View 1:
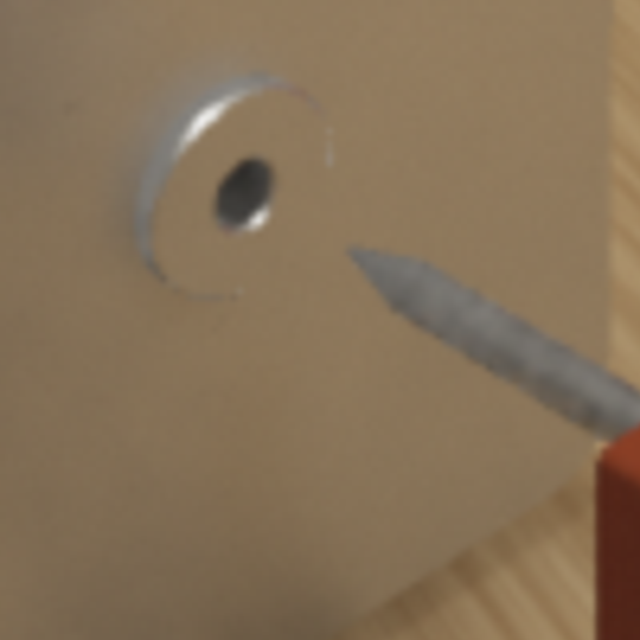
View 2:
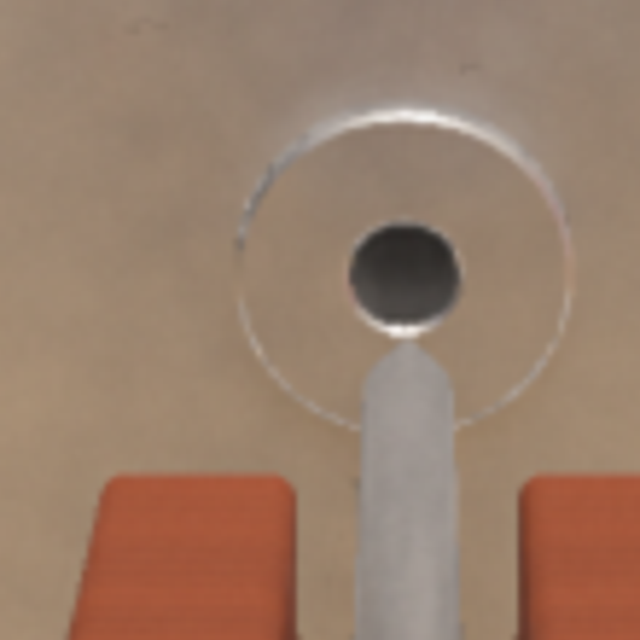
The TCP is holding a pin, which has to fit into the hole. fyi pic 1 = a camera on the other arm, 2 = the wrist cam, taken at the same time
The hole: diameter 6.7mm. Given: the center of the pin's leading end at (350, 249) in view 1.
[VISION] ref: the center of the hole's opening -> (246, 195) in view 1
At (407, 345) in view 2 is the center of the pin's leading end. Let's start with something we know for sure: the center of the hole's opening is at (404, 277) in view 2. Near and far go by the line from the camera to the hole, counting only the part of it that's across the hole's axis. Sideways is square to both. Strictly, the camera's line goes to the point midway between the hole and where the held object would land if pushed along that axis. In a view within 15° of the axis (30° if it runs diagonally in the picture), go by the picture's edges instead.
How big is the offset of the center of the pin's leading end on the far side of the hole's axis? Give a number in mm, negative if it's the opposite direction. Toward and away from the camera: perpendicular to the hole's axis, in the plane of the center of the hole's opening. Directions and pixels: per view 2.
-0.8
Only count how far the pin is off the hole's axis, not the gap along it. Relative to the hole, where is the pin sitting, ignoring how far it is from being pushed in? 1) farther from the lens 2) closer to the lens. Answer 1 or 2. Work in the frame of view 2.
2
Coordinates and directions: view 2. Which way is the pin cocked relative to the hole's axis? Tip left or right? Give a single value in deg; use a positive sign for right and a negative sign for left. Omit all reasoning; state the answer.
0.0
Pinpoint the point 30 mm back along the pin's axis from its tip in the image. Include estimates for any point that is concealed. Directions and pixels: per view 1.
(612, 410)
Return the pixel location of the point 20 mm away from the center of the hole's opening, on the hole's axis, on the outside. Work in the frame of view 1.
(402, 291)
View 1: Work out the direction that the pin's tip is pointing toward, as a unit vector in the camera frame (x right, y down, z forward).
[-0.63, -0.39, 0.67]
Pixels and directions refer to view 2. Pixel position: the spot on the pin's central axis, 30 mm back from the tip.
(407, 577)
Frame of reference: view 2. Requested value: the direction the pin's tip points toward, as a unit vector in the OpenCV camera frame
[0.00, -0.18, 0.98]
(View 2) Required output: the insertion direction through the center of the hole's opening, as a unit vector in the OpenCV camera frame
[0.00, -0.18, 0.98]
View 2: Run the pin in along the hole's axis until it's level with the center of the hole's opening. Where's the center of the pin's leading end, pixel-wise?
(407, 265)
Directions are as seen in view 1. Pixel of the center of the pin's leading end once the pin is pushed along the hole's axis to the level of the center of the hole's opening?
(247, 187)
